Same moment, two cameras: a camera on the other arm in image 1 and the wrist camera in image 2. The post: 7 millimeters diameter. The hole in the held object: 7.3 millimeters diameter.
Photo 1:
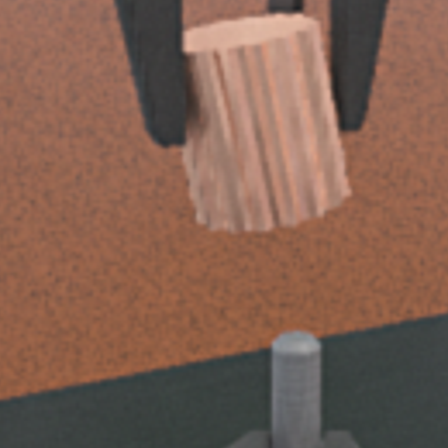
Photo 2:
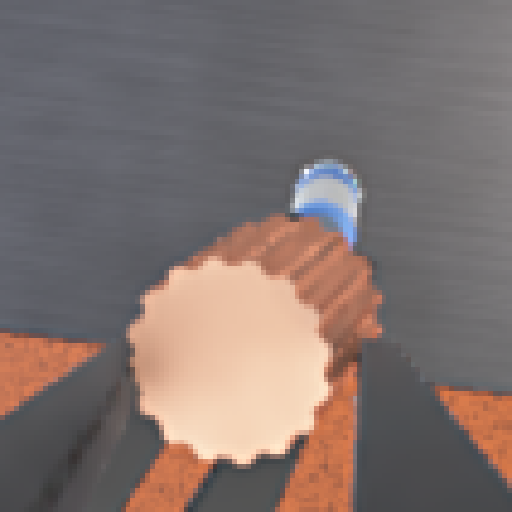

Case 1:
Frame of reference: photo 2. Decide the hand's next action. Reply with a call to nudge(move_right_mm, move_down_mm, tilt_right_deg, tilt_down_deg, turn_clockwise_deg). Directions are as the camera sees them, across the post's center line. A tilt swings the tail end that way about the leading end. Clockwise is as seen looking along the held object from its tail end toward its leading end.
nudge(1.0, 4.3, 12, 1, 0)
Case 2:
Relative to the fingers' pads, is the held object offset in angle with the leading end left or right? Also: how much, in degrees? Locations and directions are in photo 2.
right, 12°
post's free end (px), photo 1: (296, 337)
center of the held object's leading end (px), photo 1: (274, 203)
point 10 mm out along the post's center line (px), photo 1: (295, 269)
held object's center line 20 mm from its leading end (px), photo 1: (244, 61)
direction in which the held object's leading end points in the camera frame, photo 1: [0.12, 0.91, 0.40]
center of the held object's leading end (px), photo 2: (290, 304)
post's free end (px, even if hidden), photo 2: (307, 300)
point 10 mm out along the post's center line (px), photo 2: (303, 321)
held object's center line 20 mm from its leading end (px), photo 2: (239, 351)
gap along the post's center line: 18.6 mm
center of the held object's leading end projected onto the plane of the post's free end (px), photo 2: (299, 267)
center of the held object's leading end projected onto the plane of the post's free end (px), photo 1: (275, 329)
